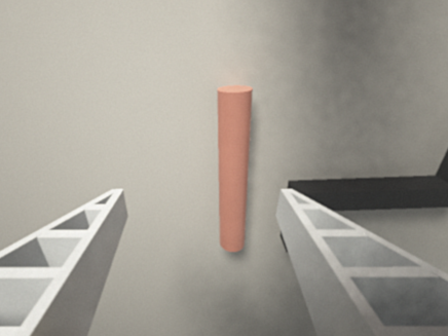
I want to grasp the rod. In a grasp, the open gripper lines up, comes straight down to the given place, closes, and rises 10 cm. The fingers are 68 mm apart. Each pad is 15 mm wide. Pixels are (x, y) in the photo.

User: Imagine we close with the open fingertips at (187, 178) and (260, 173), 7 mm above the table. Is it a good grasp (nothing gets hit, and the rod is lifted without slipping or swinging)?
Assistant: Yes
